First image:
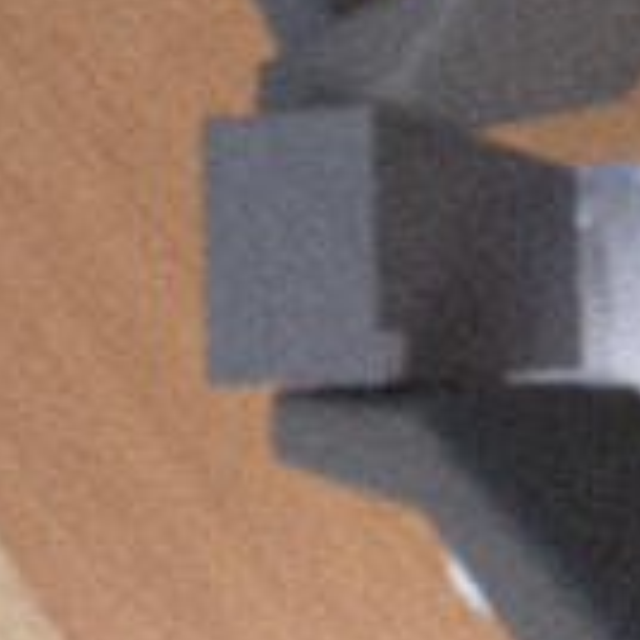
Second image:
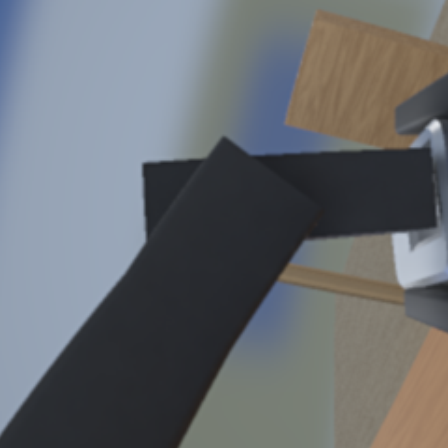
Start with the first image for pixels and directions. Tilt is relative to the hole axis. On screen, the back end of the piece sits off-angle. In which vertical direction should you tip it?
Down
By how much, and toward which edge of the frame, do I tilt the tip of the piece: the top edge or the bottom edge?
2° toward the top edge
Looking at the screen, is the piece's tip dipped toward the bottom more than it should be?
Yes
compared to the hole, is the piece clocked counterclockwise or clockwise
clockwise
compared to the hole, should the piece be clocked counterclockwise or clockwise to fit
counterclockwise
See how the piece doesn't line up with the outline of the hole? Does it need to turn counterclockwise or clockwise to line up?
counterclockwise
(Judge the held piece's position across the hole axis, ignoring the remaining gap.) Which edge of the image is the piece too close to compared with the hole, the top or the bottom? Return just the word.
top
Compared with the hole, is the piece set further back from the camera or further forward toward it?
Further back
